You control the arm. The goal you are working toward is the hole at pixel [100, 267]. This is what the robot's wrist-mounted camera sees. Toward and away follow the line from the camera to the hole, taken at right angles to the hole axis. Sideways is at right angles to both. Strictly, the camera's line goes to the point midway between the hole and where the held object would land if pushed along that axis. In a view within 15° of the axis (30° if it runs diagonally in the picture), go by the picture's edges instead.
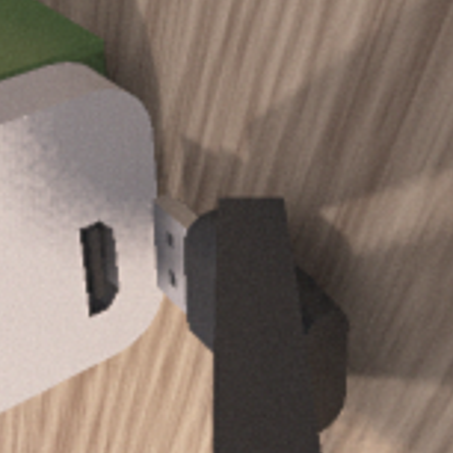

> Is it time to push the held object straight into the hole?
No. Swing the held object's tail end 2.0 degrees up in the image, pivoting on its tip. Move the held object 8.7 mm down in the image. Then slide it straight in.
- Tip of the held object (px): (167, 237)
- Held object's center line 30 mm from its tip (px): (317, 367)
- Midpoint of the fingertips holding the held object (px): (251, 289)
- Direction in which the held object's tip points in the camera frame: [-0.57, -0.37, 0.74]
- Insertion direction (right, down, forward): [-0.58, -0.33, 0.74]
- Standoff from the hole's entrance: 6.5 mm
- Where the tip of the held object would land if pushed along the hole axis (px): (140, 215)
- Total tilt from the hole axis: 2.1 degrees
